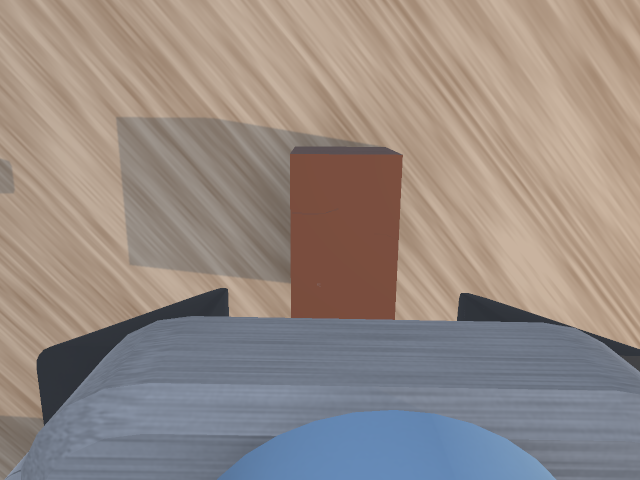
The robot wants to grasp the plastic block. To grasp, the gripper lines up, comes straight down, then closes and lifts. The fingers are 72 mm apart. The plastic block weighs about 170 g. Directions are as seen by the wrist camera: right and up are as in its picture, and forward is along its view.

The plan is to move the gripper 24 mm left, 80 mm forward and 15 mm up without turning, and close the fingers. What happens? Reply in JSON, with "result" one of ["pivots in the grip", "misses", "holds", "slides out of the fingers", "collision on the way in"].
{"result": "collision on the way in"}

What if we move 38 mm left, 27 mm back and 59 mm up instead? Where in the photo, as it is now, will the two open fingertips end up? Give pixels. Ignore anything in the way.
[62, 99] and [341, 105]

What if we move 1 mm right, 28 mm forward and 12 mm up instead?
[246, 266] and [440, 270]

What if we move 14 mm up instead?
[228, 266] and [457, 270]

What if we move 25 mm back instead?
[211, 324] and [483, 329]

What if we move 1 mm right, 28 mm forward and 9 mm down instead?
[246, 323] and [440, 326]

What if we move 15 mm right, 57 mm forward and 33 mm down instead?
[287, 369] and [454, 372]

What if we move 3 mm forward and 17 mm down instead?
[230, 362] and [455, 366]
